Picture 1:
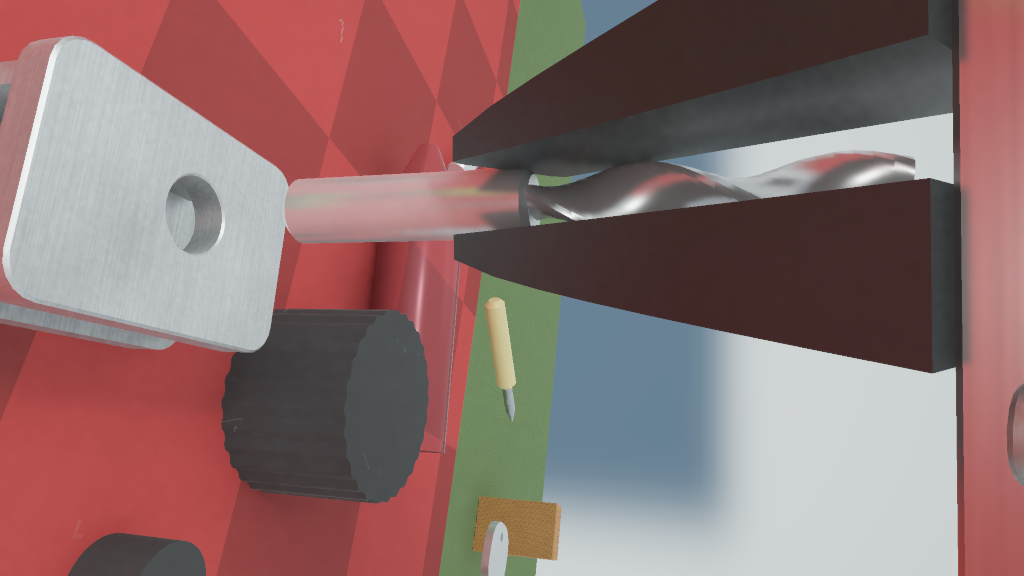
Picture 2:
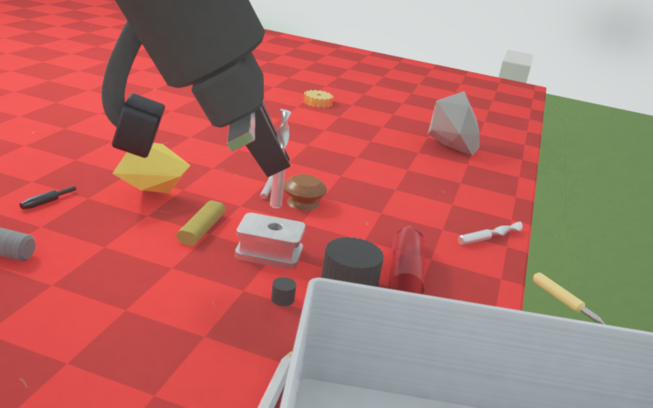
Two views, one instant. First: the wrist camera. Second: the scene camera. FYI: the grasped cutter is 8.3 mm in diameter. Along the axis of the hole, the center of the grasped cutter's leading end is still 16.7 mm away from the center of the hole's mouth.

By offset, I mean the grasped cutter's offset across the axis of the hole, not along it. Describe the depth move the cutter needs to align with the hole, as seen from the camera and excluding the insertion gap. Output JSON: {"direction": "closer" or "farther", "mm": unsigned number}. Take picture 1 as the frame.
{"direction": "farther", "mm": 1.2}
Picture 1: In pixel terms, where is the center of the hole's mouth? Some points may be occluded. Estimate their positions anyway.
(197, 214)
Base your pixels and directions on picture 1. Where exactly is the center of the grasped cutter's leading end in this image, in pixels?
(297, 211)
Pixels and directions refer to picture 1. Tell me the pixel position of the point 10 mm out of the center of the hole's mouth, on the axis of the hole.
(259, 212)
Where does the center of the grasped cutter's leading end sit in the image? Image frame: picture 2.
(275, 205)
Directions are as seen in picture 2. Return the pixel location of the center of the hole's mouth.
(275, 226)
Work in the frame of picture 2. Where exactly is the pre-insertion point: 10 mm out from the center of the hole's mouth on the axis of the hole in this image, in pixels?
(276, 214)
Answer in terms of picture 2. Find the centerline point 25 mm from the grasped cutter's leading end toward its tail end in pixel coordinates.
(279, 173)
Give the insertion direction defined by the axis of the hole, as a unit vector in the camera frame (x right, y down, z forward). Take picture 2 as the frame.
[-0.13, 0.88, 0.45]
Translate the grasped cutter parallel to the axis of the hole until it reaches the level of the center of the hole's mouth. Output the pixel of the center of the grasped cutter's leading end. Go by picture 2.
(273, 226)
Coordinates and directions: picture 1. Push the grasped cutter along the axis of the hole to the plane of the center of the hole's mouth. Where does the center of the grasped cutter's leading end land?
(191, 215)
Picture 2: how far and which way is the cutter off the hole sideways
1.1 mm left
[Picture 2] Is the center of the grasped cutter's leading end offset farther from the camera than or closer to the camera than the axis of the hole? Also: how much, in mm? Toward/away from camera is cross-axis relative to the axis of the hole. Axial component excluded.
0.2 mm closer
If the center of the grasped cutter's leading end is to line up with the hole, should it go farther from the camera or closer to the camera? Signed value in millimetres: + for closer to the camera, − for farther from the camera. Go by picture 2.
-0.2
